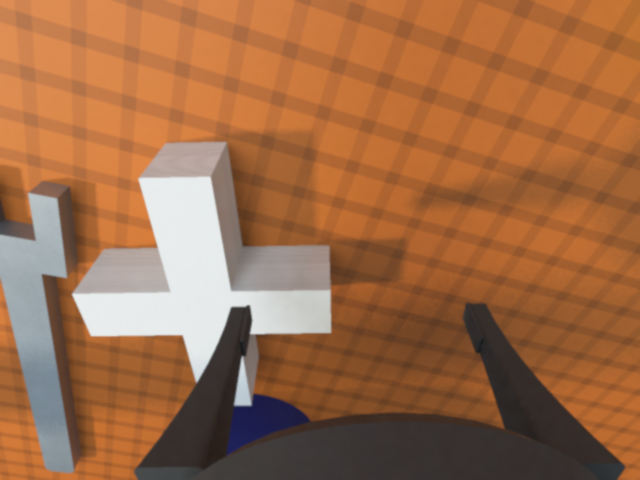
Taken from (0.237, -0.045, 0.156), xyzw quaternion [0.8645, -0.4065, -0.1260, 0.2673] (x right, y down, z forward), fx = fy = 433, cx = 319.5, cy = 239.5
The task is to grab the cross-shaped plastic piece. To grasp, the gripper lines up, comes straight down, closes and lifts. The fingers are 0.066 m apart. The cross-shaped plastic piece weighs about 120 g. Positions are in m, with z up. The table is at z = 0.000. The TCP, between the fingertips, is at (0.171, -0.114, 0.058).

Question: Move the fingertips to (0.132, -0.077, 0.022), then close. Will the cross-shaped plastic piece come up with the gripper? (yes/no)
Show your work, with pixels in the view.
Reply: Open fingertips: (126, 260) and (297, 258)
Their height above the table: 0.022 m
Way in: clear.
The fingers overlap it by 0.008 m from their tips.
Width at the pads: 0.022 m
Once gripped, the pads press on it head-on.
Weight: about 120 g
Center of mass: (213, 289), 0.021 m horizontally from the middle of where it's gripped
The pads can hold that.
Answer: yes

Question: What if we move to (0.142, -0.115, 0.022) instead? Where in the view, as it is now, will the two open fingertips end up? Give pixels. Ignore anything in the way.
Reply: (223, 291) and (385, 289)

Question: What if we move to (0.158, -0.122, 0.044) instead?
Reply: (252, 316) and (437, 314)

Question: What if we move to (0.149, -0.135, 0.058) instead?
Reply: (264, 375) and (452, 373)

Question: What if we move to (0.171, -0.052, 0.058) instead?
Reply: (54, 201) and (307, 197)

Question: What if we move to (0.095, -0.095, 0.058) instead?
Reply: (92, 403) and (269, 402)

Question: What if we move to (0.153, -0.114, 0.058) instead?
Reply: (220, 343) and (421, 341)
